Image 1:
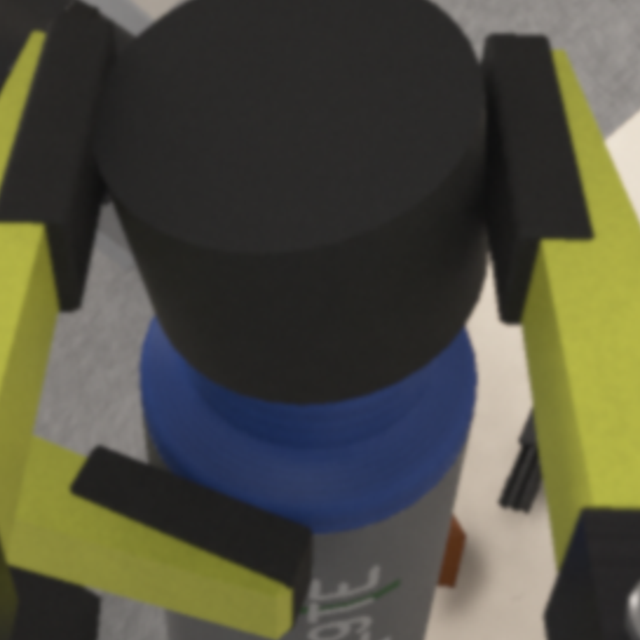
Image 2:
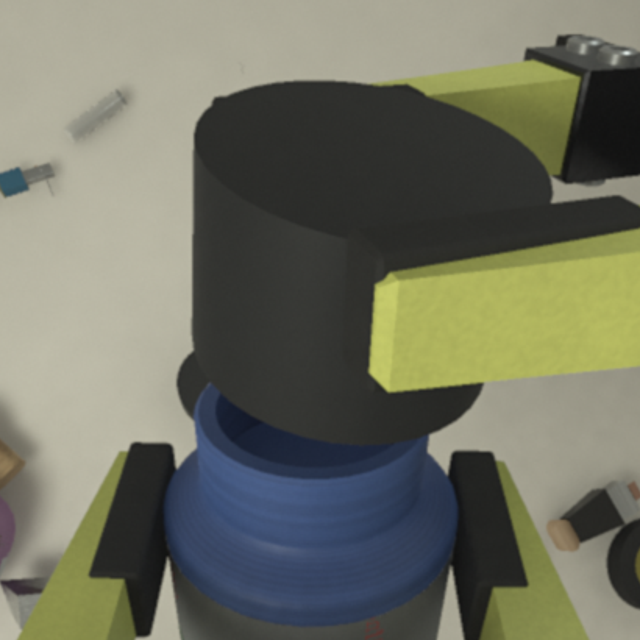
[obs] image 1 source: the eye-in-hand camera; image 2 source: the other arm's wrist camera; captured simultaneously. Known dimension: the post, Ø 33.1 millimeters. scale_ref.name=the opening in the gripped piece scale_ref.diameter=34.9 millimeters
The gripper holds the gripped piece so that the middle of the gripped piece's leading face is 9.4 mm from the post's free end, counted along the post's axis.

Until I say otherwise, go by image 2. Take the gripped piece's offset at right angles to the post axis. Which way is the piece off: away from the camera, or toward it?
away
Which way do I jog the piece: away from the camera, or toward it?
toward
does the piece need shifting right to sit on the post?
no
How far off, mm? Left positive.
-3.5 mm
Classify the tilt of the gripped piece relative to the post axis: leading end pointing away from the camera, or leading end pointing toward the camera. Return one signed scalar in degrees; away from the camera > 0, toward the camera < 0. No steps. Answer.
7
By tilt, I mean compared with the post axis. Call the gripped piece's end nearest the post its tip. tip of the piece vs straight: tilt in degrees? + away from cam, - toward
+7°
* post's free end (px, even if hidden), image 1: [313, 278]
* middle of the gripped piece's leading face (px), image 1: [317, 252]
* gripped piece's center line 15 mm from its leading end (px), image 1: [299, 166]
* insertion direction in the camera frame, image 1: [-0.03, 0.76, 0.65]
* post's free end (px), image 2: [313, 406]
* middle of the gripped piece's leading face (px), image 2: [340, 342]
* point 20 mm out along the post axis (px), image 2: [315, 272]
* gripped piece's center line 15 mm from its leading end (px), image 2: [359, 241]
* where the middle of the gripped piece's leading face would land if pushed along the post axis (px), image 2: [338, 400]
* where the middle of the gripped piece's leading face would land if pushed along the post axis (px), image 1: [314, 303]
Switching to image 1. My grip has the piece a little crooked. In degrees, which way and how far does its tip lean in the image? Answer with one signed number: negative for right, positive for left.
-9°
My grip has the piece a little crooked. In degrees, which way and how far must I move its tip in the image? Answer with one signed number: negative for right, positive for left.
9°
